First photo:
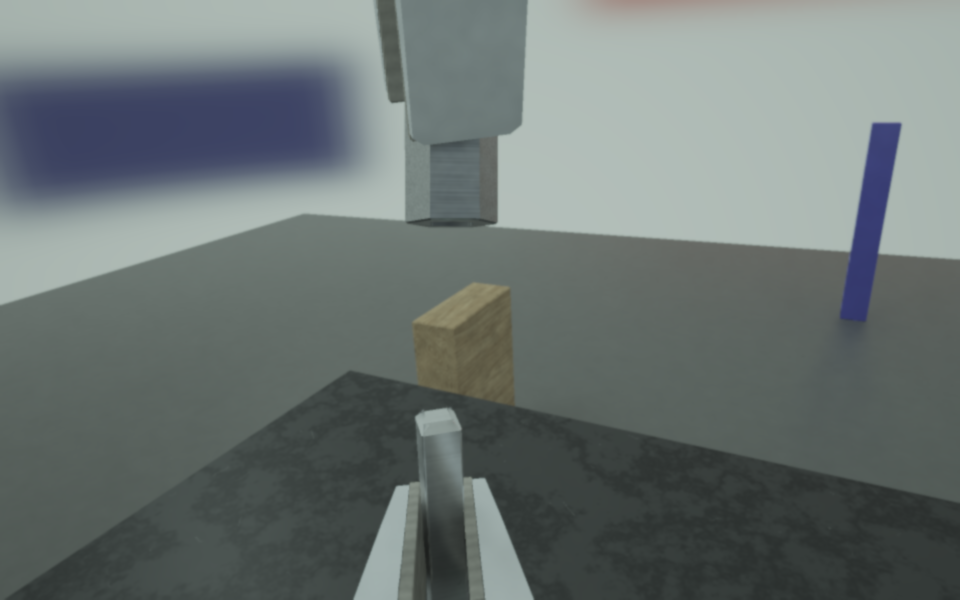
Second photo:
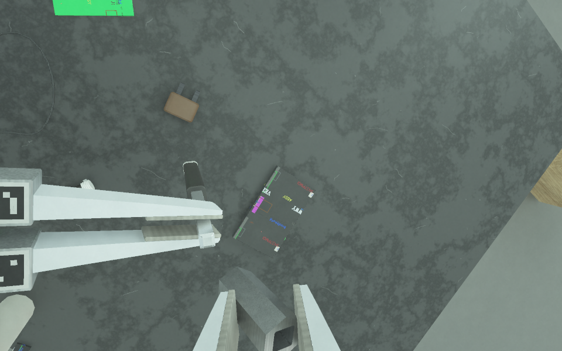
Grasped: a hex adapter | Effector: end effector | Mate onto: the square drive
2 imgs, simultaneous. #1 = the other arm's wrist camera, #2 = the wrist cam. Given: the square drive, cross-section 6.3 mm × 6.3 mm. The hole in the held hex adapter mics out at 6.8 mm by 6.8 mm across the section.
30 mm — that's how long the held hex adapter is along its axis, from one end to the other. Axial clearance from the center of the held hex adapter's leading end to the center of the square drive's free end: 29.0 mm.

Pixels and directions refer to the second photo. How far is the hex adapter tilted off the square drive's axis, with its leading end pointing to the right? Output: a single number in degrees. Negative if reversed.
-16
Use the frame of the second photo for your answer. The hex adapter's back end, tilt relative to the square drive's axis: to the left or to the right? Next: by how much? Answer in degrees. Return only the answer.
right, 16°
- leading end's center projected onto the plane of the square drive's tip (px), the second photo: (223, 249)
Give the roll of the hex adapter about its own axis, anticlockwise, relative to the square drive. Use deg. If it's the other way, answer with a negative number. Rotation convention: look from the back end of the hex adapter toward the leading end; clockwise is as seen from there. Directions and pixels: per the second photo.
-8
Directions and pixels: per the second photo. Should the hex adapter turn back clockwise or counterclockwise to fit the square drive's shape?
counterclockwise
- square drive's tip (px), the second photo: (207, 241)
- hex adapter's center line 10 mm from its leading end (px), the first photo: (451, 158)
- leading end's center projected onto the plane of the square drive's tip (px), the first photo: (458, 392)
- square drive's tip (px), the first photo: (437, 415)
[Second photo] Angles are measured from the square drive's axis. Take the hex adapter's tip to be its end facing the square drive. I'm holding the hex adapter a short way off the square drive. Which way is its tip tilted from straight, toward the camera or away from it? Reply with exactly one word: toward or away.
toward
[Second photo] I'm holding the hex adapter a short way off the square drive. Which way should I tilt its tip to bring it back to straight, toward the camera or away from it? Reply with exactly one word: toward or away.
away
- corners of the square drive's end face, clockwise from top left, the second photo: (200, 237), (213, 234), (214, 246), (201, 248)
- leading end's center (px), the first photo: (452, 224)
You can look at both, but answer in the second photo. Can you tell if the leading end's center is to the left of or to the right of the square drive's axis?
right
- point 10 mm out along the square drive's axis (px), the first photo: (434, 357)
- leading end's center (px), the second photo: (234, 284)
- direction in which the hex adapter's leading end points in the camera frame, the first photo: [0.00, 1.00, 0.03]
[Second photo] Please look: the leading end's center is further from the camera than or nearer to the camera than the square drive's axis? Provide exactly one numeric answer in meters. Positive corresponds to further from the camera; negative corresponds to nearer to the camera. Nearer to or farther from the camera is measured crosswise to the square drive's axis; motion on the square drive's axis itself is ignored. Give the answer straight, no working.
+0.0057
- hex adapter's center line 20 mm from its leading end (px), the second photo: (264, 317)
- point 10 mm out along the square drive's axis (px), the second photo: (209, 251)
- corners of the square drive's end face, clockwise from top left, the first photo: (418, 409), (450, 405), (457, 421), (424, 426)
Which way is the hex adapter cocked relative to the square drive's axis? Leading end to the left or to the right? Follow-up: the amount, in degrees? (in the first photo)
left, 2°
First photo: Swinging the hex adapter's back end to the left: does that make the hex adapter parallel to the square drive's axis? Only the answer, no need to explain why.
yes
